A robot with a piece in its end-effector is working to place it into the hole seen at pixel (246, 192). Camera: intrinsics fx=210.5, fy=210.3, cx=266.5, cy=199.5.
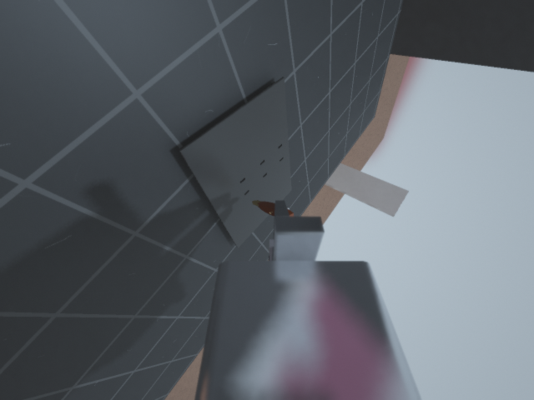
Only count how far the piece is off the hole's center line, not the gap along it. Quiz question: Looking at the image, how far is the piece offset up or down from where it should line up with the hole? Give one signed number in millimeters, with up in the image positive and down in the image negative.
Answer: -3.2 mm

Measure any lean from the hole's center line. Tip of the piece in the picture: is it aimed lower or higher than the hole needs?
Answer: lower

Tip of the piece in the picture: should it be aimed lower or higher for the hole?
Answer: higher

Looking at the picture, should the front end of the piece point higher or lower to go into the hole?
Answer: higher

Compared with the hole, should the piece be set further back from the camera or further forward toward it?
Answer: Further back

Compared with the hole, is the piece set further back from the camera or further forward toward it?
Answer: Further forward

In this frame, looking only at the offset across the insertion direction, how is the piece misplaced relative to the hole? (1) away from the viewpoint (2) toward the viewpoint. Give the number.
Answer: 2

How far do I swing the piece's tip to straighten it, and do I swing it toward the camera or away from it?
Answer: 19°, toward the camera

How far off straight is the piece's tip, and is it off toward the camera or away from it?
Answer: 19°, away from the camera

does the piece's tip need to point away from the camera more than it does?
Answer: no
